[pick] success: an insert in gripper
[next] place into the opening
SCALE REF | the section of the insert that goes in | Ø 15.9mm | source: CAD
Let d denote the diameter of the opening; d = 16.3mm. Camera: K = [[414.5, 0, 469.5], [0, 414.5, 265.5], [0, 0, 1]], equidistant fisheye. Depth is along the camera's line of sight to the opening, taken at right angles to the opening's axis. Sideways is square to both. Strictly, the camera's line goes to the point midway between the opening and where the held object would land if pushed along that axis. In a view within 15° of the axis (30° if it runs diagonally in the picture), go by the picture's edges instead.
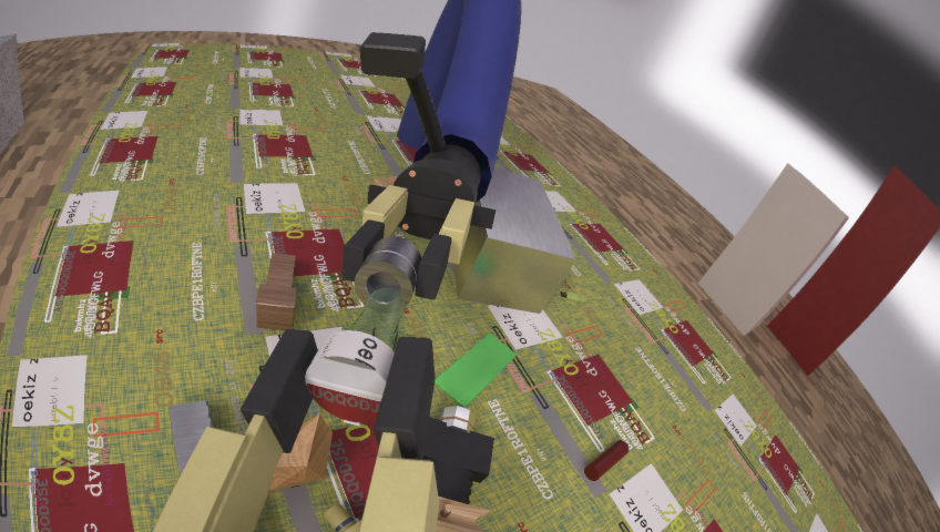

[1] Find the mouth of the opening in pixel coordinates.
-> [382, 288]
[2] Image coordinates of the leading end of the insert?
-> [387, 303]
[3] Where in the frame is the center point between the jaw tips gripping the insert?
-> [359, 355]
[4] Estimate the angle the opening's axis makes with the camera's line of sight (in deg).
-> 34°
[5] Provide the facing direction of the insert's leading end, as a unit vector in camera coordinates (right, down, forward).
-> [0.08, -0.46, 0.89]
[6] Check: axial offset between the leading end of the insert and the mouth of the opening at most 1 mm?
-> No
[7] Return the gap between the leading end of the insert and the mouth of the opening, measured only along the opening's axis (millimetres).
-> 20.0 mm
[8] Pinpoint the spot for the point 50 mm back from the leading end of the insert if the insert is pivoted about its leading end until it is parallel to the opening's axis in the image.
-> [355, 383]
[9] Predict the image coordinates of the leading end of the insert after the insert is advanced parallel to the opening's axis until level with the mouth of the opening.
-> [397, 280]
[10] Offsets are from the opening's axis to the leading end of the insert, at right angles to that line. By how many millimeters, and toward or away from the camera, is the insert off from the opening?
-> 7.5 mm toward the camera.
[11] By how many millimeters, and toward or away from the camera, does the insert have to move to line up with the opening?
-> 7.5 mm away from the camera.
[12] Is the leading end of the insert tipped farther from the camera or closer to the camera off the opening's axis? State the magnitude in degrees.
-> Closer, 1°
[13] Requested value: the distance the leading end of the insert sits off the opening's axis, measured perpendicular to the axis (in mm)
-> 8.9 mm
